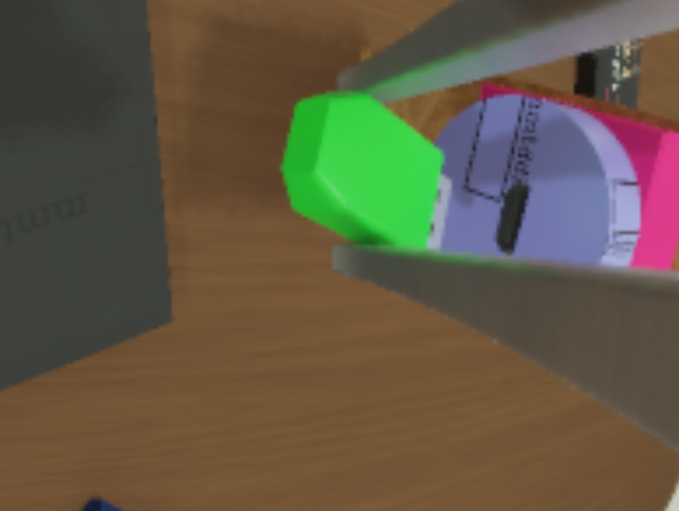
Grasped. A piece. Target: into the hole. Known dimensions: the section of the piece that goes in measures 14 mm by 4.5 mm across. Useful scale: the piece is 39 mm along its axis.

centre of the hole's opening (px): (511, 217)
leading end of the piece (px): (434, 219)
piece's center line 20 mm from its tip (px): (376, 181)
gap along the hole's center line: 28.0 mm
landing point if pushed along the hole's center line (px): (511, 218)
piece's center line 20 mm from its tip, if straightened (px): (363, 219)
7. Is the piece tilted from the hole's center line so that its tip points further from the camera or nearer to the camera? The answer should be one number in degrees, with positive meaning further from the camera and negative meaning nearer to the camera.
6
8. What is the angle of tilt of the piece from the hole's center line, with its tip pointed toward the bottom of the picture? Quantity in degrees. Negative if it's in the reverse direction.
18
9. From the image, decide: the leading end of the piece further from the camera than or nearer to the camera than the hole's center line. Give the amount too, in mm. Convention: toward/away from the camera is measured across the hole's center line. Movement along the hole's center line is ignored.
0.0 mm
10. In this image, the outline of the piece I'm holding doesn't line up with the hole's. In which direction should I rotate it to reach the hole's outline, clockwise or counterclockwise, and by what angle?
Clockwise, 16°.
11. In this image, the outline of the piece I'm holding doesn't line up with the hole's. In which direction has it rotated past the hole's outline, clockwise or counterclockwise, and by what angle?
Counterclockwise, 16°.
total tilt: 19°
